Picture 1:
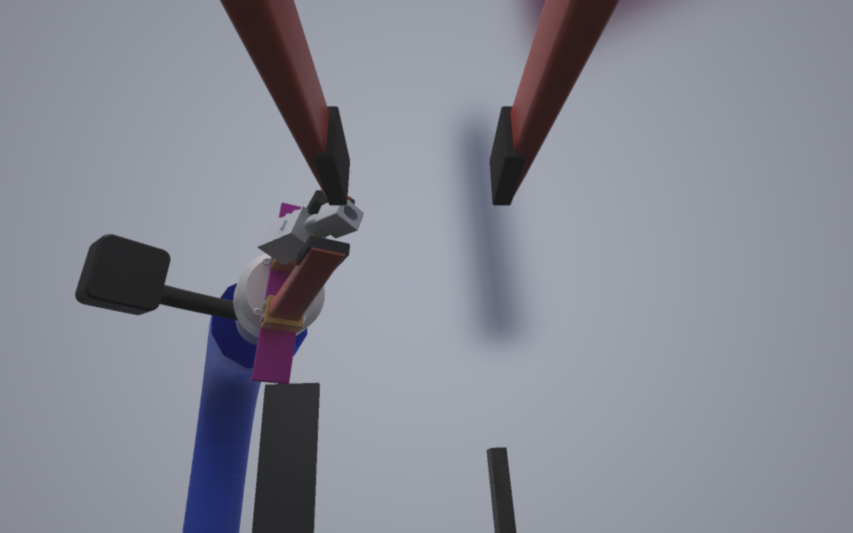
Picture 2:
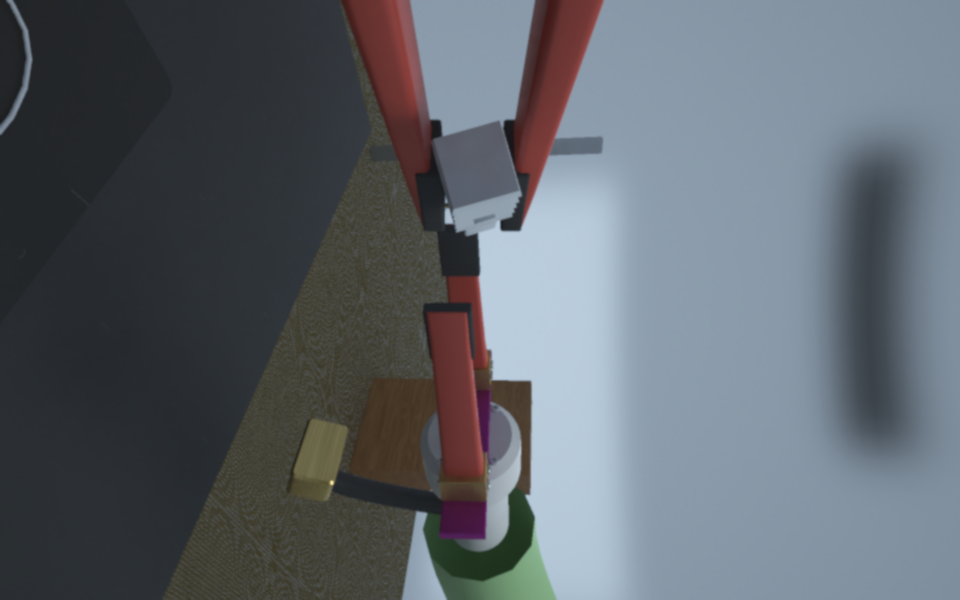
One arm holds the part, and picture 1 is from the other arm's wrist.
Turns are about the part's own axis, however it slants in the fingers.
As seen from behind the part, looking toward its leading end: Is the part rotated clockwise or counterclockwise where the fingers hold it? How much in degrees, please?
15.8° counterclockwise

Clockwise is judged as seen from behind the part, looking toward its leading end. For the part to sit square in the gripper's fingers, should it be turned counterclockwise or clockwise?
clockwise
